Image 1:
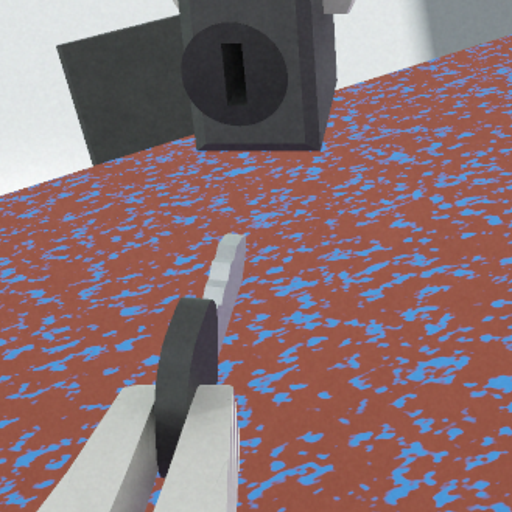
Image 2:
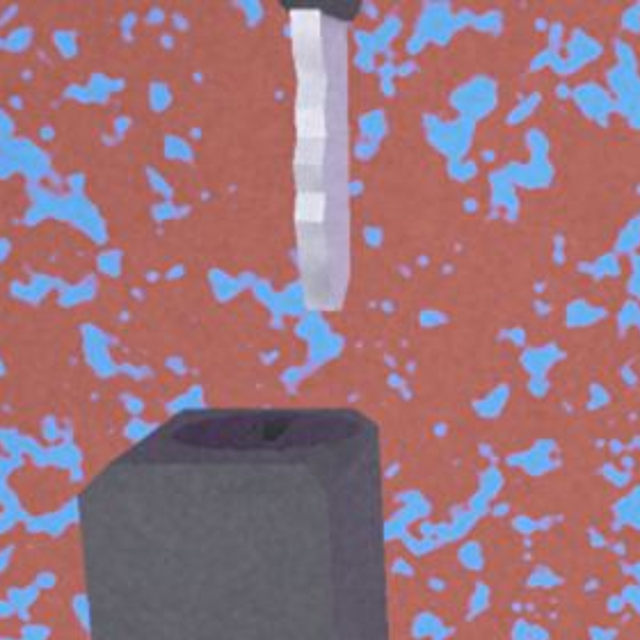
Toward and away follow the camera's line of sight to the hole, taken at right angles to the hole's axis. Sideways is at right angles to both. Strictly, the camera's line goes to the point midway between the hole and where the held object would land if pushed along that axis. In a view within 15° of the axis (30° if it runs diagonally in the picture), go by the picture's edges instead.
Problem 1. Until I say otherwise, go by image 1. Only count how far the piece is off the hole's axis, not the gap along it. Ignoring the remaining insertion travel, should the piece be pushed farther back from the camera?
No.

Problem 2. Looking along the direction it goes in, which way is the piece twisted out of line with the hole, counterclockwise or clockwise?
It's twisted 6.4° clockwise out of line.

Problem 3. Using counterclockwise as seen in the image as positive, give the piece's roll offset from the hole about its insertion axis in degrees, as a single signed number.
-6.4

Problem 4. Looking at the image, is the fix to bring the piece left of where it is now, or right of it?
The fix is to bring it left.

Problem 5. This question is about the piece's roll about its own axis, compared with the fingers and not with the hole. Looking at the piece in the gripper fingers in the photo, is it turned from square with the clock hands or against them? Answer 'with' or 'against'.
with

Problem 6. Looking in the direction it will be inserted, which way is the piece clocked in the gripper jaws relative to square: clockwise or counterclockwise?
Clockwise

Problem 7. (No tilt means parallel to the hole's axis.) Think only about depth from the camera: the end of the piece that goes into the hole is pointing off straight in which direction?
Toward the camera

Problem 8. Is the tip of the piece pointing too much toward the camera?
Yes
